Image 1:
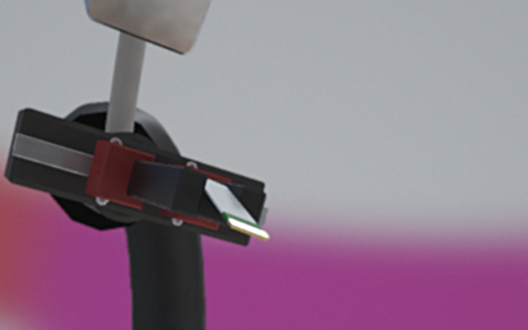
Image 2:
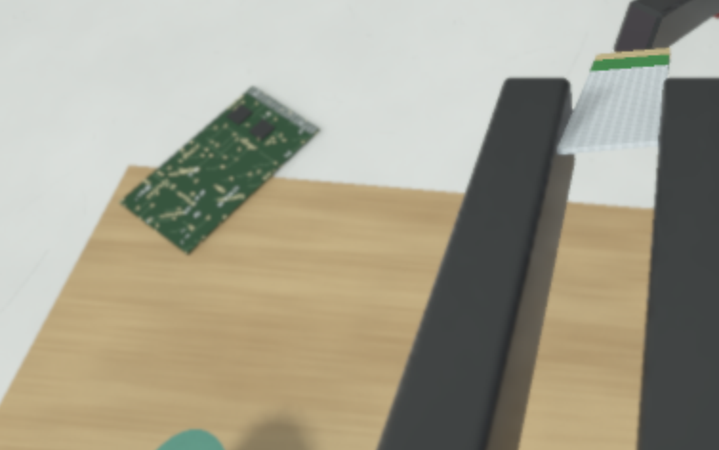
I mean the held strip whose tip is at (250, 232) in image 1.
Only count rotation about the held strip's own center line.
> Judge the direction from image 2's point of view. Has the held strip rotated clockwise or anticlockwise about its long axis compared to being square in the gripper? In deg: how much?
5 degrees anticlockwise

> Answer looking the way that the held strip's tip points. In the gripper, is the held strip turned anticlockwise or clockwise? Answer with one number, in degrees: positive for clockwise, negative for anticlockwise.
-5

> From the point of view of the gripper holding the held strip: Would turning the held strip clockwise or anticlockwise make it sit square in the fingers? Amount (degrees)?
5 degrees clockwise
